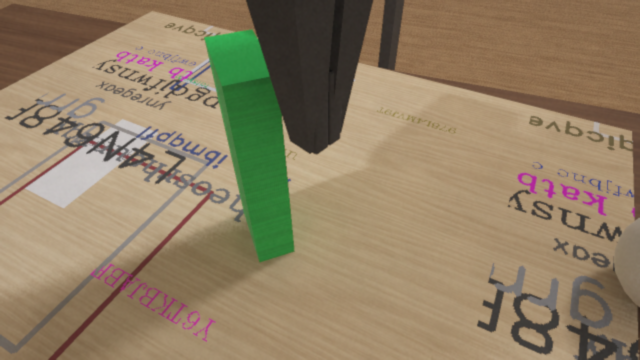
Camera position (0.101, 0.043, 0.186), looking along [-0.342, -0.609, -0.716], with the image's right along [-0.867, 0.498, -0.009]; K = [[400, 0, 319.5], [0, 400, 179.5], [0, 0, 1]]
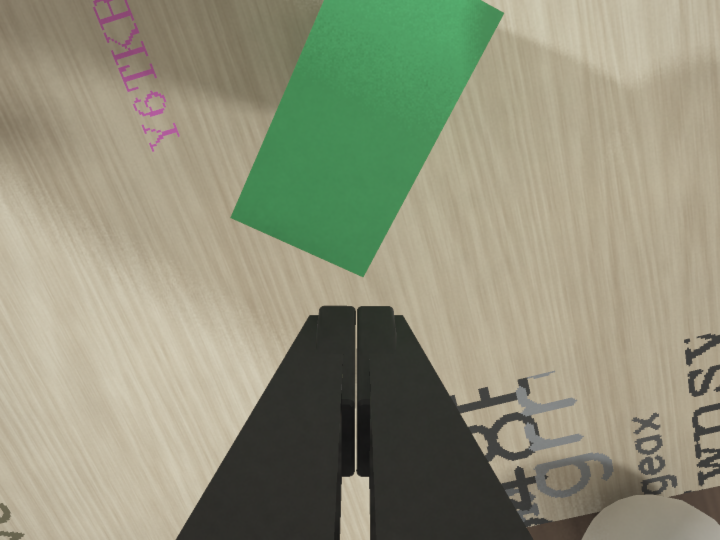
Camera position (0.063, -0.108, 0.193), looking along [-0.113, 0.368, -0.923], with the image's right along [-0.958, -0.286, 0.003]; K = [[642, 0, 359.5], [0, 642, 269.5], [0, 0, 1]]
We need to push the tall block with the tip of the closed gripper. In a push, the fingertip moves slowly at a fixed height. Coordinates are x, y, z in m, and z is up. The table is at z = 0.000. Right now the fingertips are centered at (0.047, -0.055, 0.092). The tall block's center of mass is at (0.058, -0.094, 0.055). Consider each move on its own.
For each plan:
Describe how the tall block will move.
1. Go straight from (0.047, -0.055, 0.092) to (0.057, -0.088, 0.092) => It starts to tip over.
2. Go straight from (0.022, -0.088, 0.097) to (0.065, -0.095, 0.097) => It starts to tip over.
